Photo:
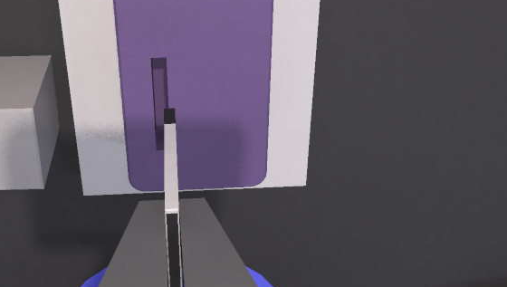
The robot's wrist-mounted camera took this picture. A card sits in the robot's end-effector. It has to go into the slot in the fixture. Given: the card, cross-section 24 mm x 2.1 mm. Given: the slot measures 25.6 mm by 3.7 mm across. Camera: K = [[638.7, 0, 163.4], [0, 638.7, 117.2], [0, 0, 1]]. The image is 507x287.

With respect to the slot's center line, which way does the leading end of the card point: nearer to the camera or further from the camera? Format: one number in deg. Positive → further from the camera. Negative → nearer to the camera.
0

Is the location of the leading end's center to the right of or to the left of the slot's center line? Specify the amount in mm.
Right, 2.0 mm

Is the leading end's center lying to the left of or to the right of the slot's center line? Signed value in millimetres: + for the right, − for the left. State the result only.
2.0

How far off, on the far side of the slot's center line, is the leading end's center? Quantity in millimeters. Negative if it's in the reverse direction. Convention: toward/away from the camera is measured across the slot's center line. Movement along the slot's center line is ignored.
-3.3

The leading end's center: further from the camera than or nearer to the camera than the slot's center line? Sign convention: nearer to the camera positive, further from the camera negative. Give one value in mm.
3.3

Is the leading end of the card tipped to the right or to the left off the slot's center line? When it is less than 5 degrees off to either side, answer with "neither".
neither

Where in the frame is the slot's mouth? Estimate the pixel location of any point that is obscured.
(161, 105)

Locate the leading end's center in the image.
(171, 160)

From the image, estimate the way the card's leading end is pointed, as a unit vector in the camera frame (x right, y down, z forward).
[0.00, -0.48, 0.88]

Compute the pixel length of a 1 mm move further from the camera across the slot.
3.6

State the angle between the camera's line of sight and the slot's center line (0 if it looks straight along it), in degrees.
28 degrees

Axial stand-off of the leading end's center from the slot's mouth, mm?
30.0 mm

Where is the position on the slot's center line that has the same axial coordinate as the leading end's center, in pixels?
(162, 174)

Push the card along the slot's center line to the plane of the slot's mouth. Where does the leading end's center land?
(168, 93)

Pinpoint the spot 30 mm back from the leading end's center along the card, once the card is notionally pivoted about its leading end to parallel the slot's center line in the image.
(176, 262)

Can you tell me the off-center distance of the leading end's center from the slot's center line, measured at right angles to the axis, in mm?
3.9 mm
